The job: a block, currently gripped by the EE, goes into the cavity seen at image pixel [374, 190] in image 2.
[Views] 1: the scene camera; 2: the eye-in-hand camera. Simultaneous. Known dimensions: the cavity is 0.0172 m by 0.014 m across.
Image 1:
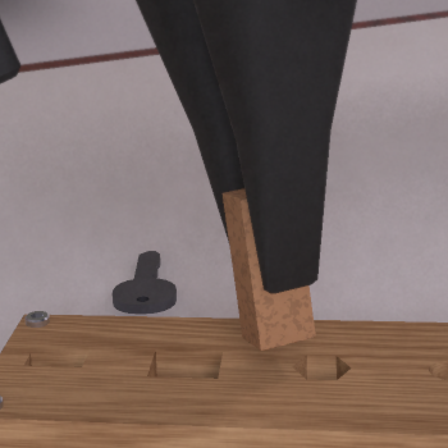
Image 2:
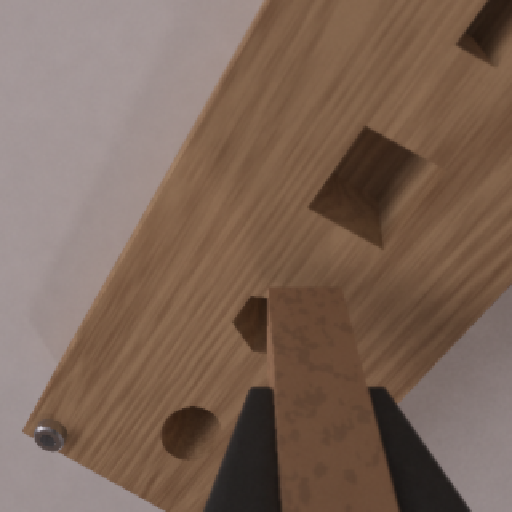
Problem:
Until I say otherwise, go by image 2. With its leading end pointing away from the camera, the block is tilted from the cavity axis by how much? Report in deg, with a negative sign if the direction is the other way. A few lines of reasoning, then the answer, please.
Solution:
If it were straight, the block would be seen about 46° from end-on
It's seen about 44° from end-on
Its back end leans 46 - 44 = 2° closer to the camera, so its leading end points farther from the camera
Answer: 2
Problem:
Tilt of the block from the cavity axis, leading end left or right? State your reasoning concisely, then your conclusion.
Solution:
Leading end at (303, 324)
20 mm back along its center line: (322, 456)
If it were straight, that would be at (295, 459)
The difference has a component of 27.5 px right
At about 8.41 px/mm, that's 27.5 / 8.41 = 3.3 mm
Its back end leans asin(3.3 / 20) = 9° that way, so its leading end points left
Answer: left
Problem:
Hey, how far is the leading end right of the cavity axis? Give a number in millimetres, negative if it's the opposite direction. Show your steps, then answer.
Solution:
Leading end at (303, 324), cavity at (374, 190)
Gap along the axis ≈ 7.1 mm
Pushed straight in, it lands at (305, 290)
Its miss has a component of 71.5 px left
Scale that way ≈ 6.31 px/mm
Offset = 71.5 / 6.31 = 11.3 mm
Answer: -11.3
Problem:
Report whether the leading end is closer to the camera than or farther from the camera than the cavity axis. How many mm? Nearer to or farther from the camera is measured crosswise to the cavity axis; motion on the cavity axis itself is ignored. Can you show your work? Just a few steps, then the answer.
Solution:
Image 2: leading end at (303, 324), cavity at (374, 190)
Image 1: leading end at (278, 338), cavity at (185, 363)
Let g be the gap along the axis, d the offset away from image 2's camera, and s the offset to the right in image 2
s ≈ -11.3 mm
In image 2 it looks 19.3 mm out along the axis: 0.56 g + 0.83 d + 0.09 s = 19.3
In image 1 it looks 5.1 mm out along the axis: 0.88 g + 0.19 d + 0.43 s = 5.1
Solving: g = 7.1 mm, d = 19.7 mm
Answer: 19.7 mm farther
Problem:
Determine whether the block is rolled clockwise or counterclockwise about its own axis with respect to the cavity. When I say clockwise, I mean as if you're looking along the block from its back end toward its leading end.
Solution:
counterclockwise
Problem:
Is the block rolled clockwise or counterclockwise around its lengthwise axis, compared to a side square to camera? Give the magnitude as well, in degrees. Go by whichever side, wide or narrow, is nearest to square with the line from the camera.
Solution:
9 degrees clockwise
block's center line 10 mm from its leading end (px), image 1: (273, 298)
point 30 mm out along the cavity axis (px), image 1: (180, 250)
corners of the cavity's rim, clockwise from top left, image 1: (155, 349), (223, 351), (217, 378), (146, 376)
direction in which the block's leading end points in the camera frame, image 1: [0.15, 0.98, 0.14]
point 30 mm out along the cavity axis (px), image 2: (397, 361)
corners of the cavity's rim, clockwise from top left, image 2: (365, 125), (447, 171), (383, 250), (307, 207)
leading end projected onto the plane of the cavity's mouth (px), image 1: (279, 364)
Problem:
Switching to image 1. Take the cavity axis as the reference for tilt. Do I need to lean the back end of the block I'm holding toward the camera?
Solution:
Yes.
